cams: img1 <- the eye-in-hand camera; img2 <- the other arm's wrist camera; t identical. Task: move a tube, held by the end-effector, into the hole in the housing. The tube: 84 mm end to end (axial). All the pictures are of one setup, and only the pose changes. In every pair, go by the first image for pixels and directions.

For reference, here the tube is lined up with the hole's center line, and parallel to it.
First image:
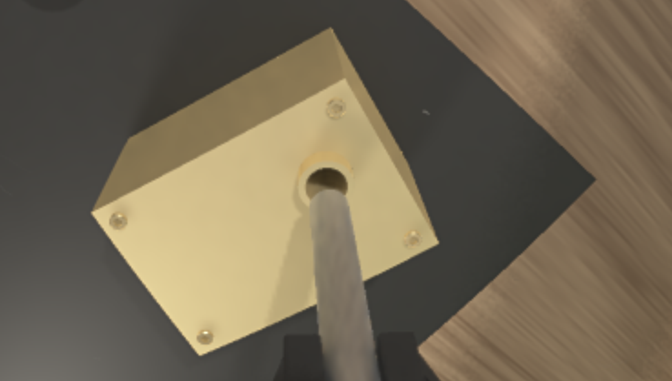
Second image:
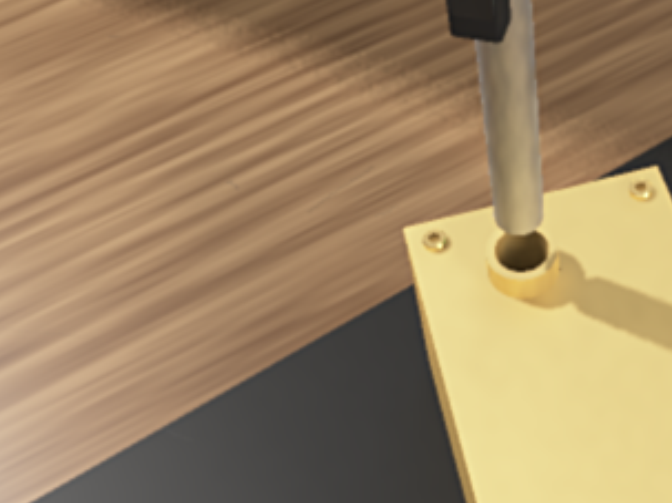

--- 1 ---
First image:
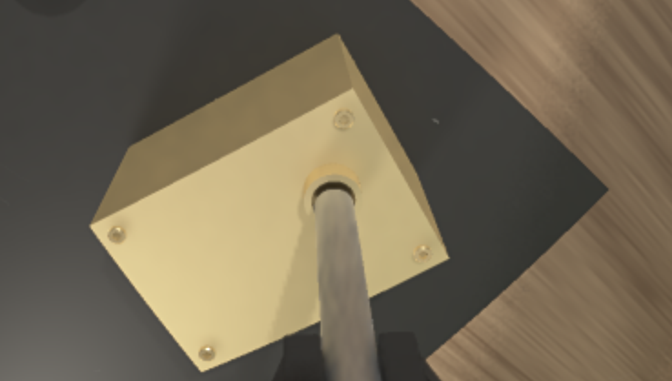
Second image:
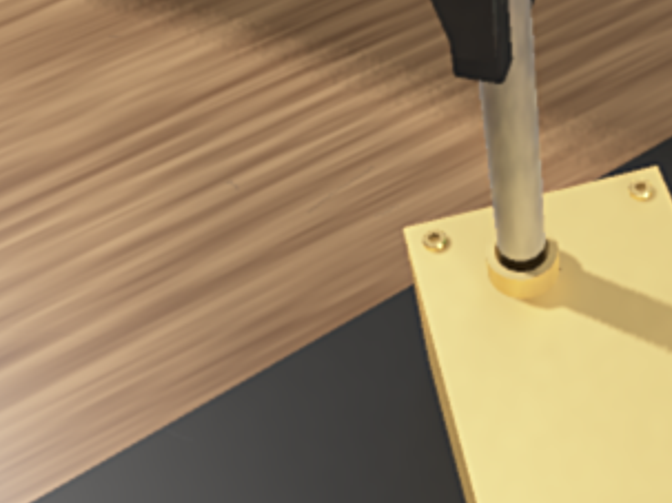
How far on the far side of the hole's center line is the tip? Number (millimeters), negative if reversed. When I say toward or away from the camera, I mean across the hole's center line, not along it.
0

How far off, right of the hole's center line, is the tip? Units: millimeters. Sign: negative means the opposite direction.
0
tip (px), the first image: x=334, y=206
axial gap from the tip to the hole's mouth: 3 mm

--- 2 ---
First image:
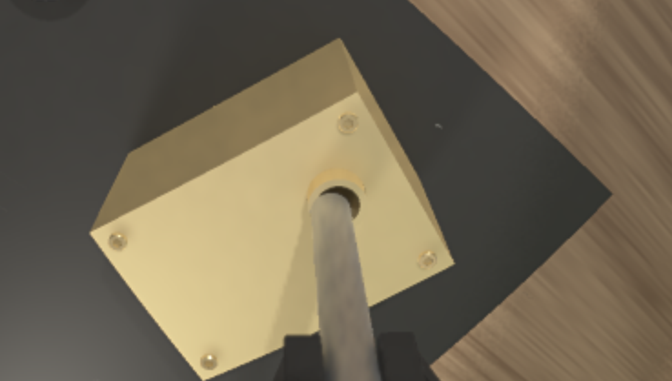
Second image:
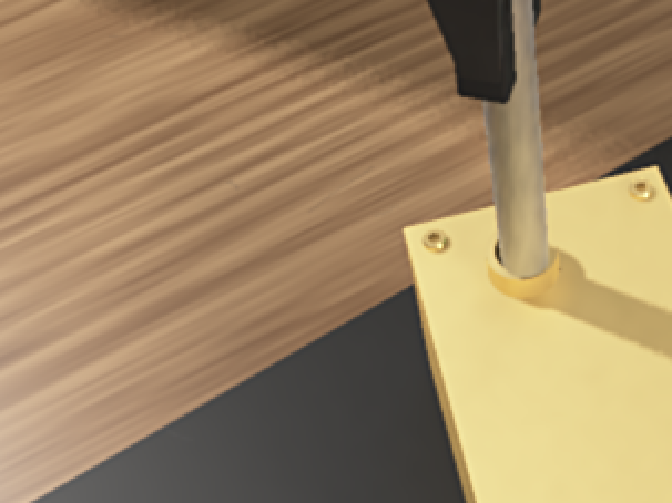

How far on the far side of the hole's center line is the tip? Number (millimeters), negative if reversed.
1

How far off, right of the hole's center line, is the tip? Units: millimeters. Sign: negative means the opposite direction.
-2
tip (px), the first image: x=330, y=210
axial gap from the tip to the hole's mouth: 0 mm
